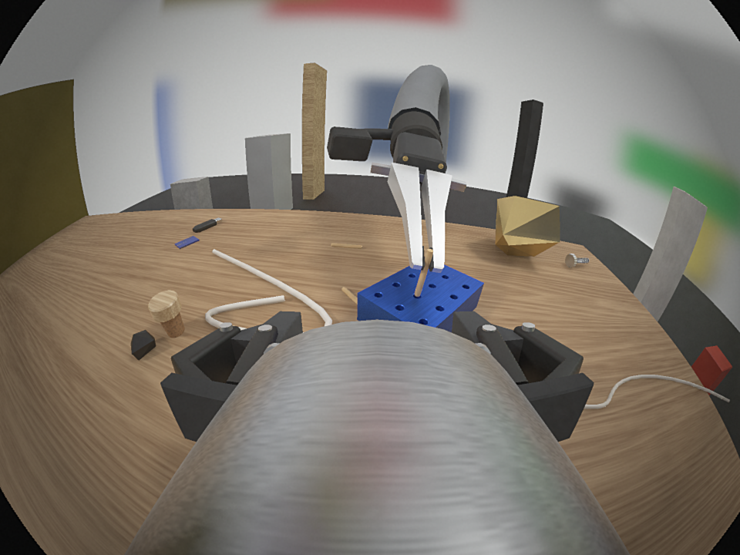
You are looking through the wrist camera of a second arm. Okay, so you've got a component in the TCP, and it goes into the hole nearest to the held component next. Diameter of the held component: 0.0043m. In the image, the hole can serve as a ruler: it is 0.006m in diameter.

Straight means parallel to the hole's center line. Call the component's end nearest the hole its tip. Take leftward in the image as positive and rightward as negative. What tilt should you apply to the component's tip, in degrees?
-6°
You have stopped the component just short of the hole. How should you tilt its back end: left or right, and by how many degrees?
Left, 6°
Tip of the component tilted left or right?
Left
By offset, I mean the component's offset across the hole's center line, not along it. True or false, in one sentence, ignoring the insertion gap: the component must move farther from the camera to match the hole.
True, it must move farther from the camera.
